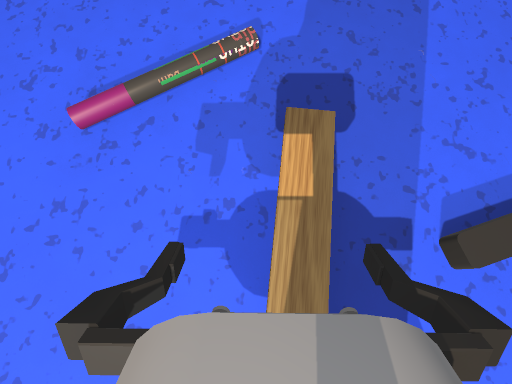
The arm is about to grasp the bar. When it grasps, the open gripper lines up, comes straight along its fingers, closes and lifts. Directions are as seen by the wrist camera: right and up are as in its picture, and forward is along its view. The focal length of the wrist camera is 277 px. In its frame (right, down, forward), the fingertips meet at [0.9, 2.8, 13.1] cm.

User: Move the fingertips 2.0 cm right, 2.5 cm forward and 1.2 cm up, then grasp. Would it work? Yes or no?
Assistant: No

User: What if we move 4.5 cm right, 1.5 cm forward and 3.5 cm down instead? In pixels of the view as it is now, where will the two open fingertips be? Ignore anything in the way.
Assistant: [276, 310] and [438, 312]

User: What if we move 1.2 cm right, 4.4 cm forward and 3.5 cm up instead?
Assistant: [221, 181] and [356, 182]

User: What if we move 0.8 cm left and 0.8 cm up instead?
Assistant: [168, 234] and [347, 236]

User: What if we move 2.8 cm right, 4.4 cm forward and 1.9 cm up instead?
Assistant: [246, 206] and [381, 207]

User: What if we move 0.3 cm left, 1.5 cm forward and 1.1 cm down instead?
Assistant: [186, 265] and [346, 267]
